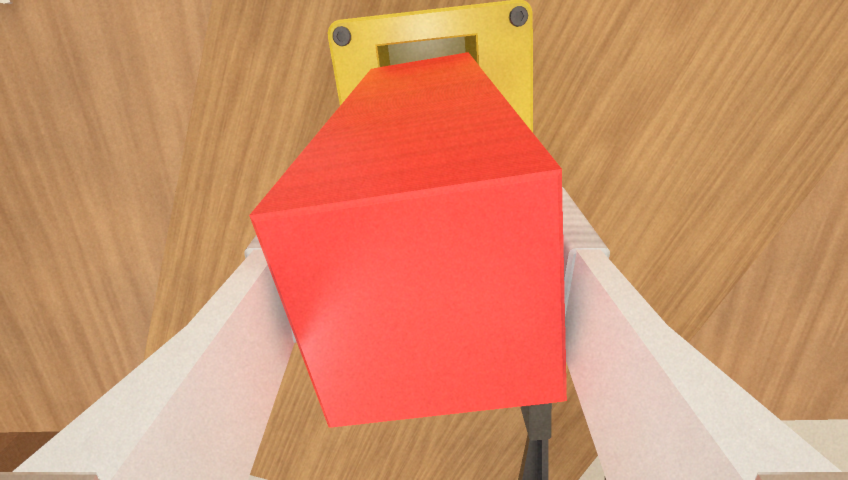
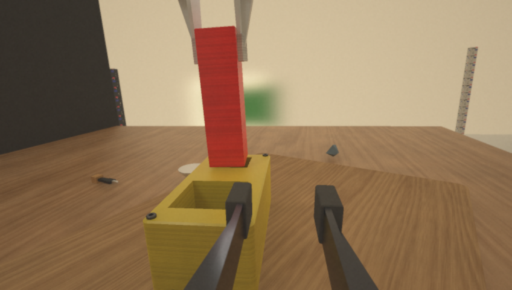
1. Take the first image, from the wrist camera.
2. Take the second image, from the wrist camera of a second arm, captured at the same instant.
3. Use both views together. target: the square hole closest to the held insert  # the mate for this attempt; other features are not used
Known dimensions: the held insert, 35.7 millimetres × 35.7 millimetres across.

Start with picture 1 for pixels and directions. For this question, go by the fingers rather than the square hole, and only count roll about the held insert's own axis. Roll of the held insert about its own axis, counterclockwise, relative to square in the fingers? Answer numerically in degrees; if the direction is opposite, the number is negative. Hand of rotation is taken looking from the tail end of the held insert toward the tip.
9.0
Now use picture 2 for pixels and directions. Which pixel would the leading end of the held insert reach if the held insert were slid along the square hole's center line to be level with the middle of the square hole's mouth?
(229, 163)
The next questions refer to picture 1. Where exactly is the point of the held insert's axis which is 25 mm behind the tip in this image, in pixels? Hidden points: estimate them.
(426, 125)
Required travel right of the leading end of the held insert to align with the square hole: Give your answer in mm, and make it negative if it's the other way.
2
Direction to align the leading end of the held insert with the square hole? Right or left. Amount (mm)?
2 mm right
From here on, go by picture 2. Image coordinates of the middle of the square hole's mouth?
(233, 161)
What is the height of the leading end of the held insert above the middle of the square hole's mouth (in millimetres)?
3
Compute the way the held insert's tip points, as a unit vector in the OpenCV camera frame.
[0.06, 0.96, 0.29]
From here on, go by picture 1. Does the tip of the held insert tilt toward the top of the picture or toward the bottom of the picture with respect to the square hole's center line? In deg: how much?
2.9 degrees up
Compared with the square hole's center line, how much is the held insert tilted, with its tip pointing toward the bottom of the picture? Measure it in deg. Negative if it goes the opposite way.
-2.9
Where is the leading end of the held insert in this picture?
(426, 109)
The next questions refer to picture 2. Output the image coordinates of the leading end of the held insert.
(229, 160)
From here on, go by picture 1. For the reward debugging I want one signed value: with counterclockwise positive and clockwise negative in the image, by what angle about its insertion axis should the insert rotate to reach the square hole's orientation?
-3.2°
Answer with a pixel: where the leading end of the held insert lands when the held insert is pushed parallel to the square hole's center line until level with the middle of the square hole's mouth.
(426, 108)
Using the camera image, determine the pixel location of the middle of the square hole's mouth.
(431, 92)
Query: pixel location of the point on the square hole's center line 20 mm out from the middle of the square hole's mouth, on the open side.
(431, 99)
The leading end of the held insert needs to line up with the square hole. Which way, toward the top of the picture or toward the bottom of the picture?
Up
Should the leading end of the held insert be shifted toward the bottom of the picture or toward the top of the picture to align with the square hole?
Up
